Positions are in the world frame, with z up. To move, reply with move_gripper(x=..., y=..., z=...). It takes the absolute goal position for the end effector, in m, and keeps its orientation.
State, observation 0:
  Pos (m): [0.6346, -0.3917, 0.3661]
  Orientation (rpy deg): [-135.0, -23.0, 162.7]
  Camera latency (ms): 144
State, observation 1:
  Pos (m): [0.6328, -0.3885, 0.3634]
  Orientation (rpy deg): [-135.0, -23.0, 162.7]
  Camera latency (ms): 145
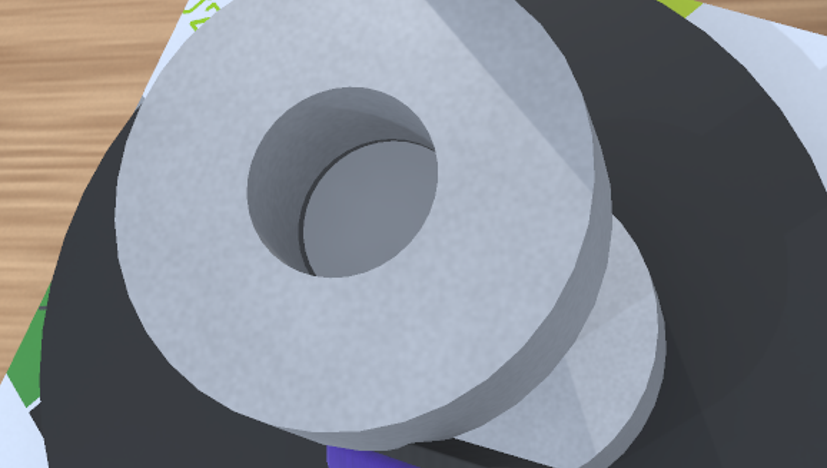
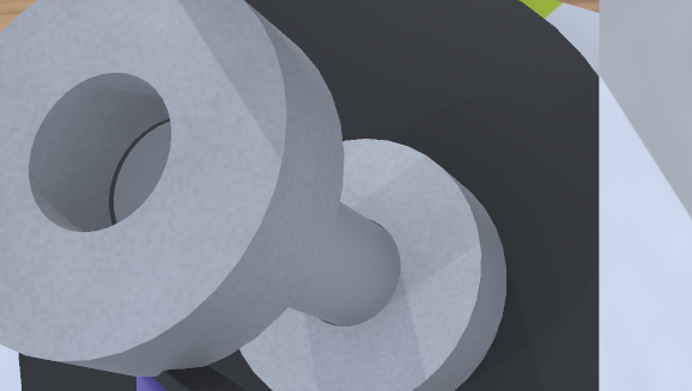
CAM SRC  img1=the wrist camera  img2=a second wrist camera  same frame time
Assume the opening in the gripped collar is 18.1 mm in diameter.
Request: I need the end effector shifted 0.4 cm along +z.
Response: move_gripper(x=0.6328, y=-0.3885, z=0.3674)

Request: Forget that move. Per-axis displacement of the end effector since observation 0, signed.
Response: [-0.0018, 0.0032, -0.0027]
